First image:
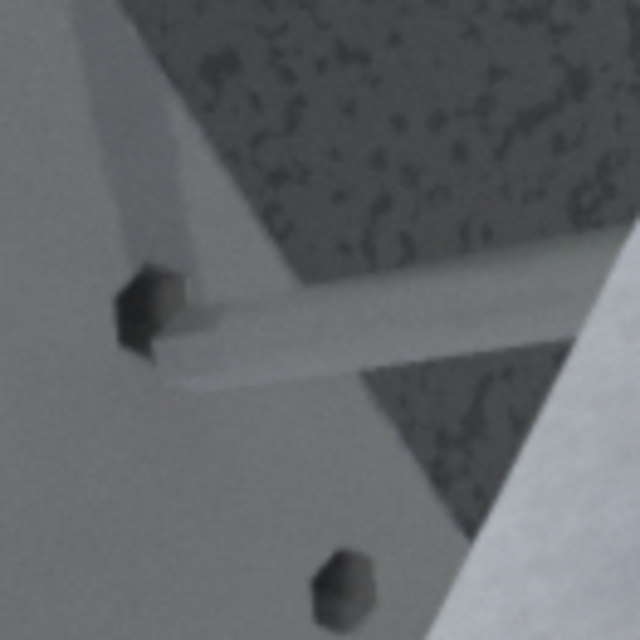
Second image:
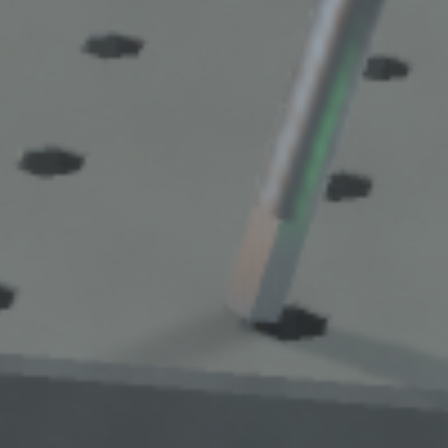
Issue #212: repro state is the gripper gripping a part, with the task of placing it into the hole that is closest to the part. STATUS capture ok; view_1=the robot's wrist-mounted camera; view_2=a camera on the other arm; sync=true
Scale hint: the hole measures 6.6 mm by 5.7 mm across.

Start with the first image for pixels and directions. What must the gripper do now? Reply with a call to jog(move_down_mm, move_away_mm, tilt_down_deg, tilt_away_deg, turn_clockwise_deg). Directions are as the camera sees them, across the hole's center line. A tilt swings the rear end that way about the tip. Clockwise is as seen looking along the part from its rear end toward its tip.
jog(-2.4, -2.5, 7, 14, 2)
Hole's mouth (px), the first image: [155, 312]
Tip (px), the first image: [187, 352]
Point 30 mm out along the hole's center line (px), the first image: [471, 343]
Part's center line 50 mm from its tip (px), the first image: [597, 282]
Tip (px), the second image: [251, 309]
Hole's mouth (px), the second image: [291, 322]
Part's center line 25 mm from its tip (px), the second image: [335, 45]
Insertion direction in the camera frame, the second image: [-0.06, 0.88, 0.47]
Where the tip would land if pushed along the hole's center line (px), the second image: [251, 318]
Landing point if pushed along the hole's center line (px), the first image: [180, 351]
